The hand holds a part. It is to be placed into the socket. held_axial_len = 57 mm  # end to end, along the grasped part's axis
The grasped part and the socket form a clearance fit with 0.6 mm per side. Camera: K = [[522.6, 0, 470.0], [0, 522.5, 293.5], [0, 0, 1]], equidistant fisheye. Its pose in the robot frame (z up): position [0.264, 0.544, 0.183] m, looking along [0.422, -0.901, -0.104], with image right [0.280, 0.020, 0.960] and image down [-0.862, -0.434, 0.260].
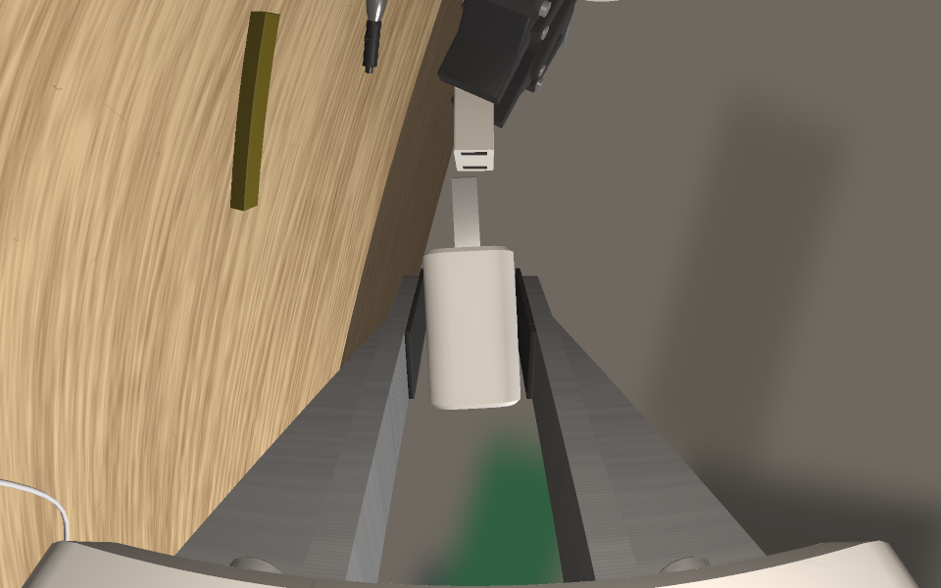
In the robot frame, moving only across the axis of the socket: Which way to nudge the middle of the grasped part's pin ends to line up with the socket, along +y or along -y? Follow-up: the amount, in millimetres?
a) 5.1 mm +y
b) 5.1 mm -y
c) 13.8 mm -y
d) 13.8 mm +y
c

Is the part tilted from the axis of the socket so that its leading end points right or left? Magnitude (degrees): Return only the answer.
Left, 3 degrees

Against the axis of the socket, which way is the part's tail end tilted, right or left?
Right

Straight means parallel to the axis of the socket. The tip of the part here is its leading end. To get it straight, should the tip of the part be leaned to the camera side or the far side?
Lean it 2° to the far side.

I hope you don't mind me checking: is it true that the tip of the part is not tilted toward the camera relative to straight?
No

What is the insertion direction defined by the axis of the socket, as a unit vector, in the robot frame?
[0.89, 0.36, -0.27]

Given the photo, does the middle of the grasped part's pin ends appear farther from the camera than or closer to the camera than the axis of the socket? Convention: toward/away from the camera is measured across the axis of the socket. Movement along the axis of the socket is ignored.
Closer

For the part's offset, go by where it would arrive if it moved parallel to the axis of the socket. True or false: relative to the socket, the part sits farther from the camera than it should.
False

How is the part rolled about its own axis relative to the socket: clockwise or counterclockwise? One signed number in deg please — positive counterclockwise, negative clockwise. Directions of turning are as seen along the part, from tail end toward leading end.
-2

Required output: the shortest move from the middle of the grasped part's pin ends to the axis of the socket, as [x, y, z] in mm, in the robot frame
[6.0, -13.8, 1.5]

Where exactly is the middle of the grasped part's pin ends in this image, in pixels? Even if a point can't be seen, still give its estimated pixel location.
(464, 183)

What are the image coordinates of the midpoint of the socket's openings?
(474, 160)

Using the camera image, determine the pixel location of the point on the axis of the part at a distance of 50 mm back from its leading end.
(474, 373)

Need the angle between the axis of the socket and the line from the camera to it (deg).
71 degrees

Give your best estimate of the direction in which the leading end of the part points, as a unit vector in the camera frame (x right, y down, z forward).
[-0.05, -1.00, 0.04]

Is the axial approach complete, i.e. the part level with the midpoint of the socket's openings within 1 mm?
No

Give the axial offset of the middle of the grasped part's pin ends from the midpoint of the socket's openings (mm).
11.5 mm

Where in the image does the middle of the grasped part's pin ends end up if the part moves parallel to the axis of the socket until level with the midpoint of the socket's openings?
(464, 143)
